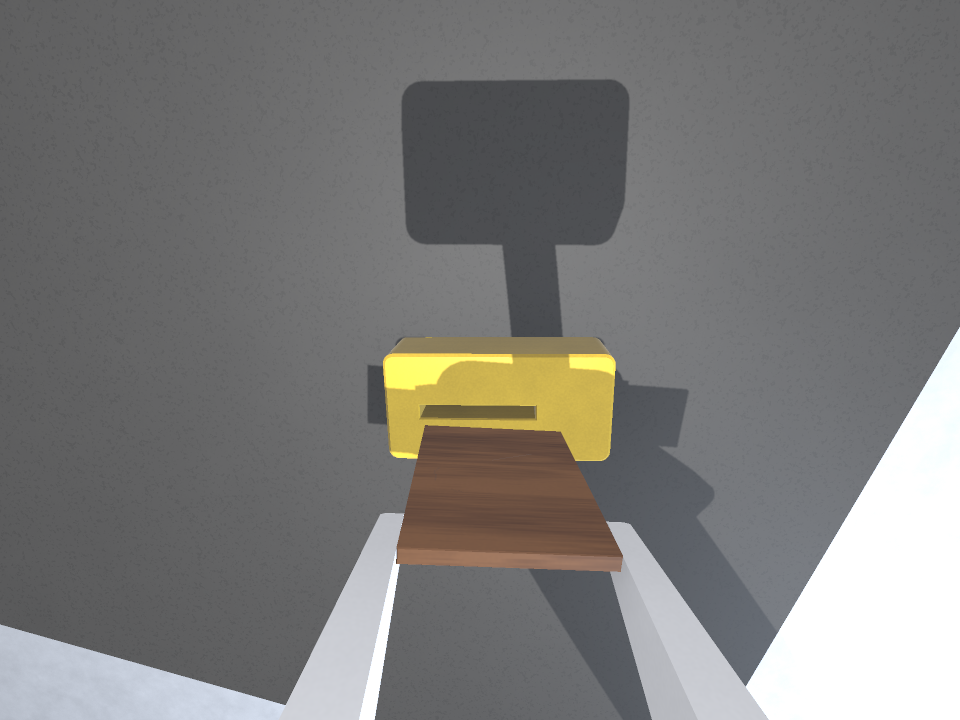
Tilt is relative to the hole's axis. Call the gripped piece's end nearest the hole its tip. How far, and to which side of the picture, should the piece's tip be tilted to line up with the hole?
5° to the right
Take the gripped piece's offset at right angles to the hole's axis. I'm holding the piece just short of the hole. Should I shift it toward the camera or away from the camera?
I should shift it away from the camera.
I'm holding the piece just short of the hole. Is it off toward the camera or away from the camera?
It's off toward the camera.
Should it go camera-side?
No.
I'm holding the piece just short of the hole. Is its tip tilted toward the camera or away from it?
Away from the camera.
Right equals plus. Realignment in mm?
-5.8 mm
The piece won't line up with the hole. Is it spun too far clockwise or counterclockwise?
It's spun 4° too far clockwise.
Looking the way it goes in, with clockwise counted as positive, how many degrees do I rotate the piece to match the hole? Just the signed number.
-4
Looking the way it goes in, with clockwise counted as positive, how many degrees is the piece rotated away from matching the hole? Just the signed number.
+4
